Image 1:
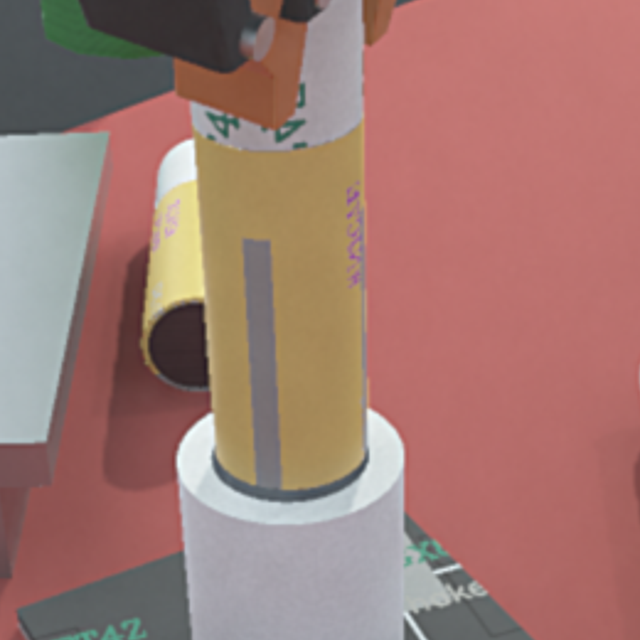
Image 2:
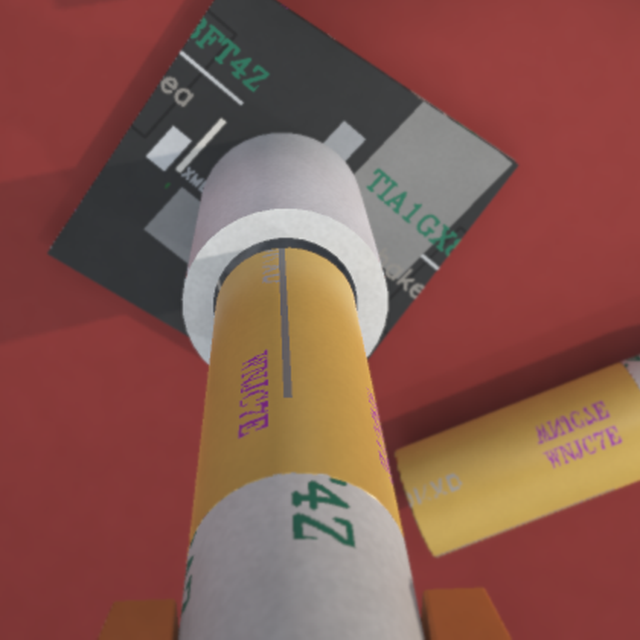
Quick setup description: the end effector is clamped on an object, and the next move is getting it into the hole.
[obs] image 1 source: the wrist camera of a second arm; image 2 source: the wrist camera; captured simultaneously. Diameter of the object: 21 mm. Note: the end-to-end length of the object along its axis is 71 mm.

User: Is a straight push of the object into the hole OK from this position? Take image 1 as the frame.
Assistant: Yes. It's lined up and straight, so guide it straight in.
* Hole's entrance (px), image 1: x=290, y=454
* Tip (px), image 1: x=291, y=446
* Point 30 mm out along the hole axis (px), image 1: x=281, y=264
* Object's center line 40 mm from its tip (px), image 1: x=280, y=184
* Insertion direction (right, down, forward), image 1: [0.06, 0.85, 0.52]
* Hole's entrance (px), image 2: x=285, y=304
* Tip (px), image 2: x=285, y=311
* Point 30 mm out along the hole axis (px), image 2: x=290, y=427
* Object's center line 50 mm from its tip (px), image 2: x=297, y=571
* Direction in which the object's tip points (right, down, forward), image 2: [-0.02, -0.25, 0.97]
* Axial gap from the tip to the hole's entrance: 1.5 mm
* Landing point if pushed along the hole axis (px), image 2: x=285, y=306
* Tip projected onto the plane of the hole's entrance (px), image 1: x=291, y=455
